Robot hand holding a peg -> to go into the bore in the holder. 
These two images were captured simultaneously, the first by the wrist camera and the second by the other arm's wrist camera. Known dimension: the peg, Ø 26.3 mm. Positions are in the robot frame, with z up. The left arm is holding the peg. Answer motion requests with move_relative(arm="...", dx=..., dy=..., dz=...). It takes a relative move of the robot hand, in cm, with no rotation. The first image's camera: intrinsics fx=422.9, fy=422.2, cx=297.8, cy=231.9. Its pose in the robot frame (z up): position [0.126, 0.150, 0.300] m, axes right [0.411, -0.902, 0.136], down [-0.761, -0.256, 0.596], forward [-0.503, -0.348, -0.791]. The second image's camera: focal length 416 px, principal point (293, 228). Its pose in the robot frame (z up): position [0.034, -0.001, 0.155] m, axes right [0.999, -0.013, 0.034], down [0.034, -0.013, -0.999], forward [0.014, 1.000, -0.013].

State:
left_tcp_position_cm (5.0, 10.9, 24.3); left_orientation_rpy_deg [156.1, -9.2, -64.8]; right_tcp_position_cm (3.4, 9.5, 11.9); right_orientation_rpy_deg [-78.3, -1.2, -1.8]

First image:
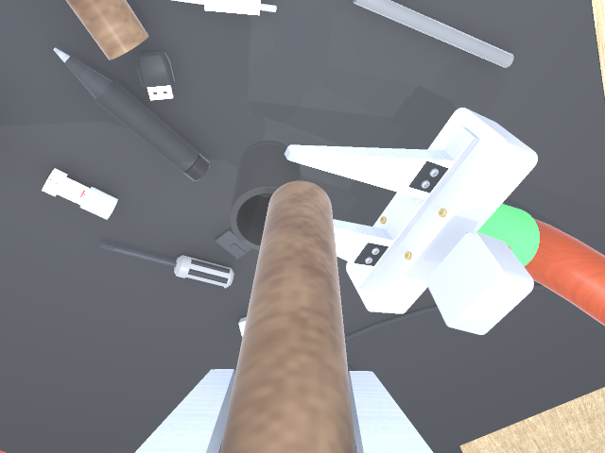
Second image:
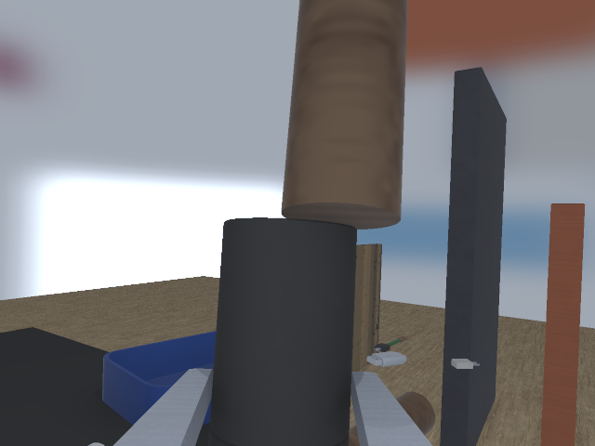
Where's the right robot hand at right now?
(3.4, 9.5, 11.9)
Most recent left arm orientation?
[156.1, -9.2, -64.8]
